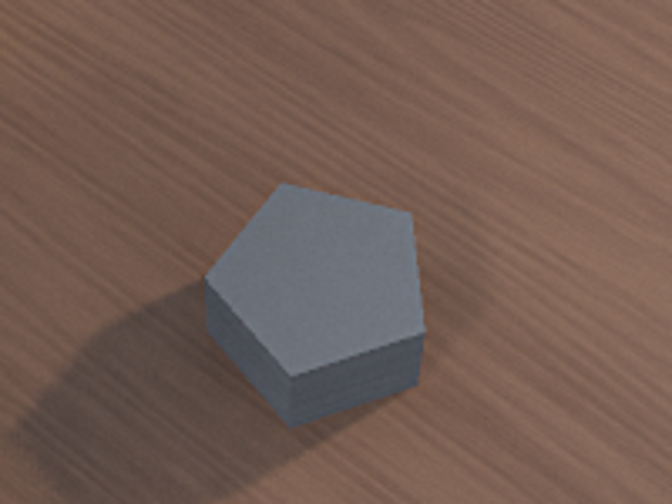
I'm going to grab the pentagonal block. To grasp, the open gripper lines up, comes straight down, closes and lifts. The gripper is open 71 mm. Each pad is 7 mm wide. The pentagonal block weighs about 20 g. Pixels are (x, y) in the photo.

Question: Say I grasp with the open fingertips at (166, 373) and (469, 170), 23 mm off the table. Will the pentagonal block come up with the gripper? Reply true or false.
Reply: false
